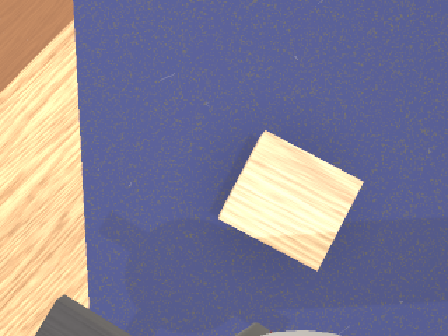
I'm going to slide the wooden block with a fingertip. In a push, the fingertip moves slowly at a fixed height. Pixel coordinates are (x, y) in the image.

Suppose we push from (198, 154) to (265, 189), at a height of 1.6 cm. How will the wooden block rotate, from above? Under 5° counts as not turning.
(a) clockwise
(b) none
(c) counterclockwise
b
